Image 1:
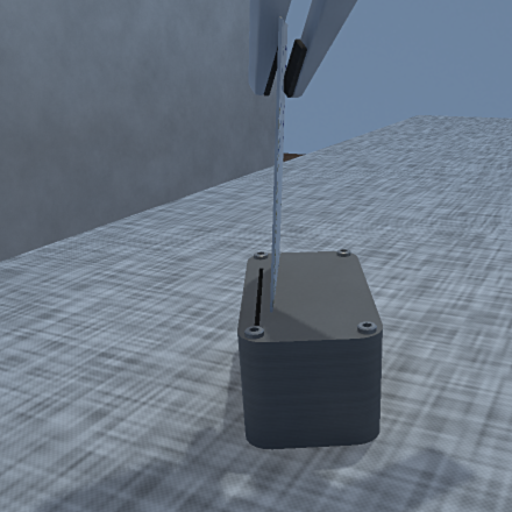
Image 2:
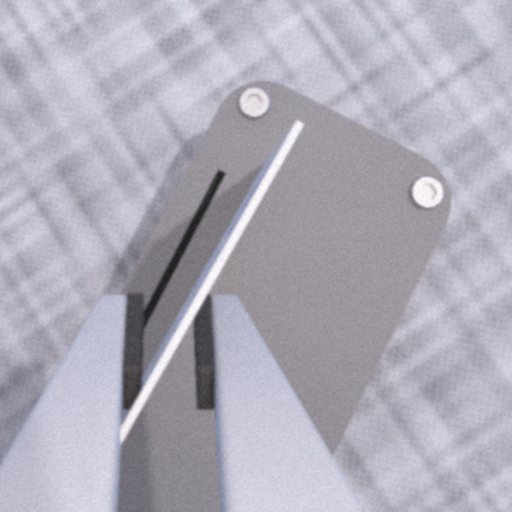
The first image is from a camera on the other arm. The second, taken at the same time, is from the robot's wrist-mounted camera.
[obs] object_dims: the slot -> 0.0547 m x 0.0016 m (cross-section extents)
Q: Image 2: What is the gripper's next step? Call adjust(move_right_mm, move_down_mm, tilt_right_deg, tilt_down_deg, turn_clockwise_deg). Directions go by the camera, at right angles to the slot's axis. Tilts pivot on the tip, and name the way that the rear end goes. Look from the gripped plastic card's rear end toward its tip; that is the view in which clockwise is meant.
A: adjust(-7.7, 2.3, -4, -2, -2)
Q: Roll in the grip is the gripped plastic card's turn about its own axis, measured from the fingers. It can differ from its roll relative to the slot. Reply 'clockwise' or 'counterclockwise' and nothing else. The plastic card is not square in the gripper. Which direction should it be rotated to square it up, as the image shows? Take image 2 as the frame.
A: counterclockwise
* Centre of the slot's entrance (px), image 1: (259, 293)
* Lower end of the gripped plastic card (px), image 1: (275, 283)
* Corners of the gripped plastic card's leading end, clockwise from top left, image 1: (277, 261), (279, 261), (272, 310), (270, 310)
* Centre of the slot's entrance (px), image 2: (151, 306)
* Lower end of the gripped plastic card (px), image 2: (192, 293)
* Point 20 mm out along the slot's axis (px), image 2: (136, 310)
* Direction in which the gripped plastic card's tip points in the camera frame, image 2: [0.04, 0.18, 0.98]
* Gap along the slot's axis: 1.6 mm
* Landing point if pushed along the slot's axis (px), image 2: (193, 293)
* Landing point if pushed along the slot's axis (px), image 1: (275, 287)
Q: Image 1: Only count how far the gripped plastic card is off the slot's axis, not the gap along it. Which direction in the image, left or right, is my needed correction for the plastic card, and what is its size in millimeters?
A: Left, 5.9 mm
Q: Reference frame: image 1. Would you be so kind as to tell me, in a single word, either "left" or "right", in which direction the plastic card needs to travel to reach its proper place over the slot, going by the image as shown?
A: left
